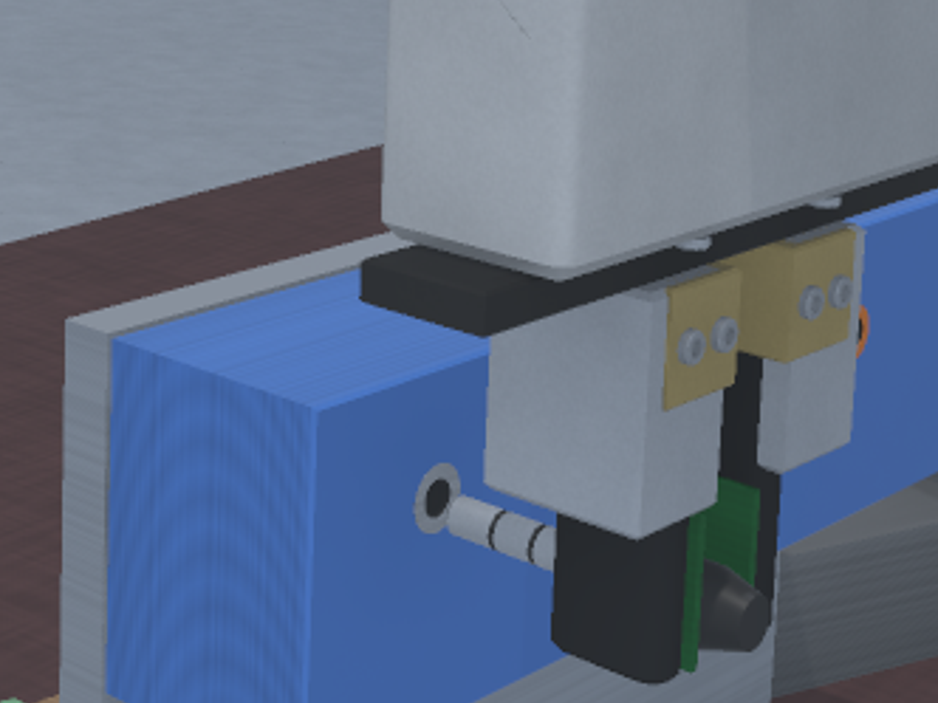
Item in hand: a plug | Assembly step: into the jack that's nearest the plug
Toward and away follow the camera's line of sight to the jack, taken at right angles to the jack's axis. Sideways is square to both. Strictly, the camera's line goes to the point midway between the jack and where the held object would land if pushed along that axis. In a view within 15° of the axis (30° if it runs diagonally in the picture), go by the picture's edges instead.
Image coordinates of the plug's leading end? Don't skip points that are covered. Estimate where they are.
[454, 513]
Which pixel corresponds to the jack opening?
[437, 498]
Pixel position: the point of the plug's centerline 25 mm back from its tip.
[585, 561]
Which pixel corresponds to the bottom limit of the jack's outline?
[430, 518]
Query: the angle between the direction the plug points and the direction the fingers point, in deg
90°
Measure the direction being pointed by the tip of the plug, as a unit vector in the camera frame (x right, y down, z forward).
[-0.69, -0.13, 0.71]
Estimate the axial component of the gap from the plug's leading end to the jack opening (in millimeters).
6.5 mm
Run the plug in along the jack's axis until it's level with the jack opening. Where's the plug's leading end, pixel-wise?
[422, 501]
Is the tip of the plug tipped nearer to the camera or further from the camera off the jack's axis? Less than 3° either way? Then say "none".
none
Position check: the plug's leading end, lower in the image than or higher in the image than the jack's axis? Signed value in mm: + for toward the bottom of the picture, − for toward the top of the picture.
+1.3
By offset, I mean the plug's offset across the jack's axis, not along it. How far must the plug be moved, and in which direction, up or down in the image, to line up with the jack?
1.3 mm up
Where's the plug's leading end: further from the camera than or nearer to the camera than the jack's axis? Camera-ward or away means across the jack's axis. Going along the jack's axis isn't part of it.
Nearer
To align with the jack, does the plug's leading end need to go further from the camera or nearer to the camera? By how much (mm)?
Further, 3.6 mm
